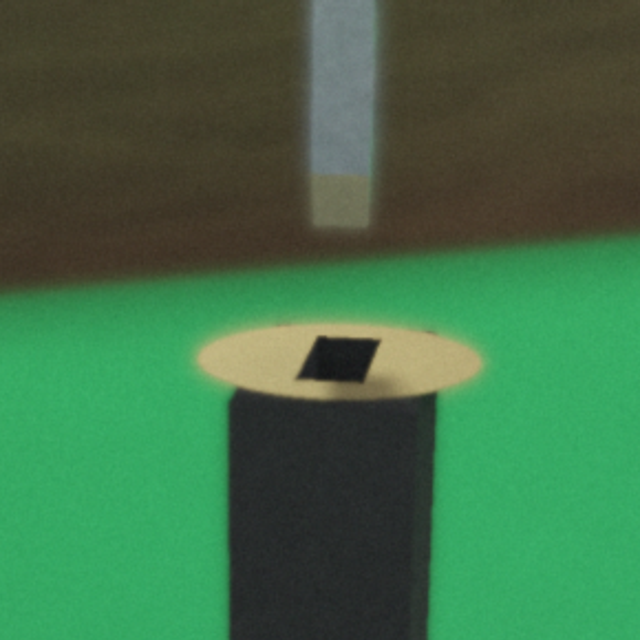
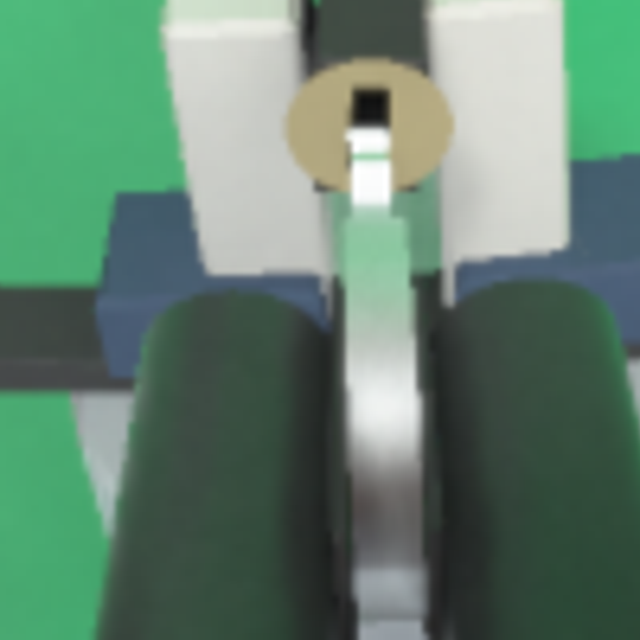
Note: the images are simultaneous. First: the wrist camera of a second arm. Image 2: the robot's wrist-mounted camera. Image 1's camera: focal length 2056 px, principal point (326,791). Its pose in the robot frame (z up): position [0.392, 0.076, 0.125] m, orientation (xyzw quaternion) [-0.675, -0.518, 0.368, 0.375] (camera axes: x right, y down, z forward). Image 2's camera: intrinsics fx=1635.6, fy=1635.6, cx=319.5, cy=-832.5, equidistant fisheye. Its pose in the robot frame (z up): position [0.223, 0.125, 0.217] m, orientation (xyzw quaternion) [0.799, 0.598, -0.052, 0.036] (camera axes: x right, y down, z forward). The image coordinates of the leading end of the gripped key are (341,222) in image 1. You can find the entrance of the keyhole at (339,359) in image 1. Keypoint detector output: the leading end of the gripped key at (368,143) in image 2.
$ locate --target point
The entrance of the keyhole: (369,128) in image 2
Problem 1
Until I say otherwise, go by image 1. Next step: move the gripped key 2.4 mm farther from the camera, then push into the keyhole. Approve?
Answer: No. That move goes the wrong way. Twist the gripped key 5° clockwise, as seen from its back end. Move the gripped key 2.4 mm closer to the camera. Then guide it straight in.

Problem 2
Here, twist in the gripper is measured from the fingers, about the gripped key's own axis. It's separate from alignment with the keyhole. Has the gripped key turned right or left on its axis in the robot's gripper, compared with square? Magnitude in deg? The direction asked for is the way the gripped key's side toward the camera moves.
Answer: 0°
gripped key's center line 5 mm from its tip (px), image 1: (343,115)
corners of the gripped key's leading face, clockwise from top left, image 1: (314,216), (370,218), (369,228), (311,227)
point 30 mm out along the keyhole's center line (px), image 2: (379,354)
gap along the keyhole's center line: 6.1 mm
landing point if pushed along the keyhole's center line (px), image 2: (366,105)
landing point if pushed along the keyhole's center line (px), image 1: (339,346)
